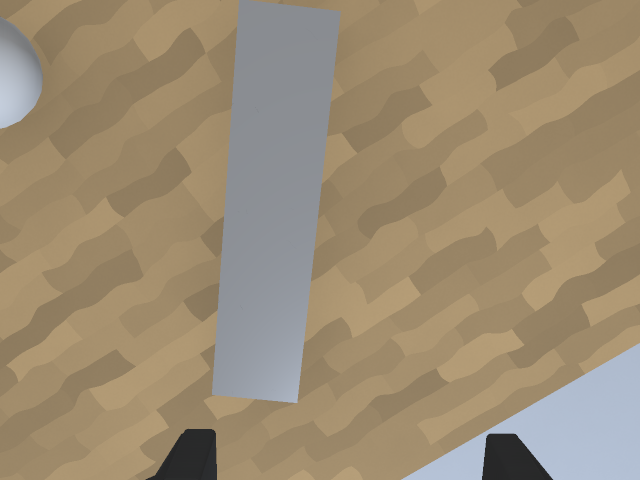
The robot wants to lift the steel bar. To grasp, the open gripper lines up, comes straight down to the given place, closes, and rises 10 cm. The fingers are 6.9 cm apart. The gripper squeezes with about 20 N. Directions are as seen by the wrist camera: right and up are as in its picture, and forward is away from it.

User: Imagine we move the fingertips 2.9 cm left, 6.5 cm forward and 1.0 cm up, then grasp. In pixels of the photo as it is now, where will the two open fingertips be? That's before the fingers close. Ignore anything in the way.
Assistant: [176, 365] and [355, 368]

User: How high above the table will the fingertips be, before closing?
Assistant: 0.6 cm

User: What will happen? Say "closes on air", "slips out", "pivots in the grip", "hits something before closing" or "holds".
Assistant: pivots in the grip

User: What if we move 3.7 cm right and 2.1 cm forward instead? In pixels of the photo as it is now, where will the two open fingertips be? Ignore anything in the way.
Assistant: [353, 433] and [582, 437]

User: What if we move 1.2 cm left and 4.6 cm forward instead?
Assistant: [209, 407] and [408, 410]

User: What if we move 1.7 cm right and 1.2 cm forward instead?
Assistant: [284, 445] and [527, 448]

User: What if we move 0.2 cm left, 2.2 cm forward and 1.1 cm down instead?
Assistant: [225, 470] and [454, 473]
